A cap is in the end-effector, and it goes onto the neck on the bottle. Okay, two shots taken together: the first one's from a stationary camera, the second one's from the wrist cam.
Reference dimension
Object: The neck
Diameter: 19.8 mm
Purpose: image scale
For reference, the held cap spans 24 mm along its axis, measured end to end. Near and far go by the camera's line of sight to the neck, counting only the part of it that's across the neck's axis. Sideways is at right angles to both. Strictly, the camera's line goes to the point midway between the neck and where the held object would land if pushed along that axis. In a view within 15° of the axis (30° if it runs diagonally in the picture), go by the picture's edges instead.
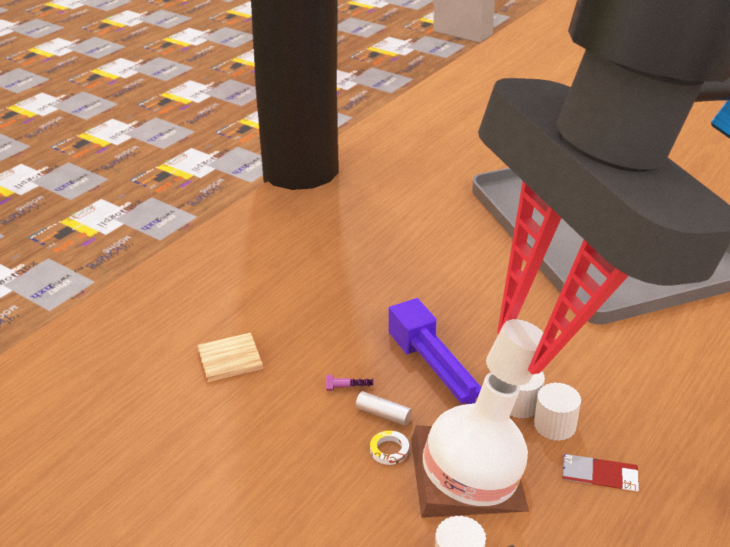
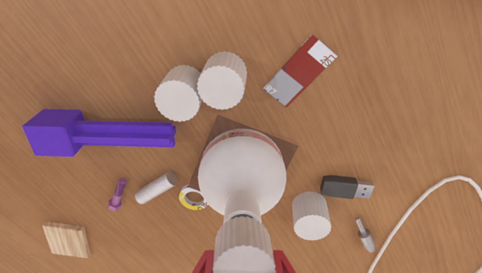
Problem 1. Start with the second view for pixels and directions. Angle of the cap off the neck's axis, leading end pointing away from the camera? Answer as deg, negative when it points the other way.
7
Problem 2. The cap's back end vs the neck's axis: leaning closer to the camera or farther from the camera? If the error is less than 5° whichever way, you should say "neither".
closer
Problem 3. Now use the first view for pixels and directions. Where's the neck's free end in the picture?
(502, 383)
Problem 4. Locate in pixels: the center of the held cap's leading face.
(508, 368)
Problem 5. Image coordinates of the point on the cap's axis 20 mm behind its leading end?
(523, 341)
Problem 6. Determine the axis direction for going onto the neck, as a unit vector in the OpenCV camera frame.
[-0.19, 0.80, 0.57]
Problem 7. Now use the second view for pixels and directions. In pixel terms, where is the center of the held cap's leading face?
(242, 240)
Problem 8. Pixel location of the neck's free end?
(242, 227)
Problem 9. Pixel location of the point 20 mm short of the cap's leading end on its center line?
(243, 267)
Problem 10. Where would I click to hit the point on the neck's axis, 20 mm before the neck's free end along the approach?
(242, 254)
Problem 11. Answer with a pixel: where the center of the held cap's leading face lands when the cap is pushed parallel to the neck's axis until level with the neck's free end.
(242, 227)
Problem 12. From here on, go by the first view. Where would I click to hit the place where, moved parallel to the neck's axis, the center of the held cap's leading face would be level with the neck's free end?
(502, 383)
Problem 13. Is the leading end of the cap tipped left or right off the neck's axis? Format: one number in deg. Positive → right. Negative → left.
-6
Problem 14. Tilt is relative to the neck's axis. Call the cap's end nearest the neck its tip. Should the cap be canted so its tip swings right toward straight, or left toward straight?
Right
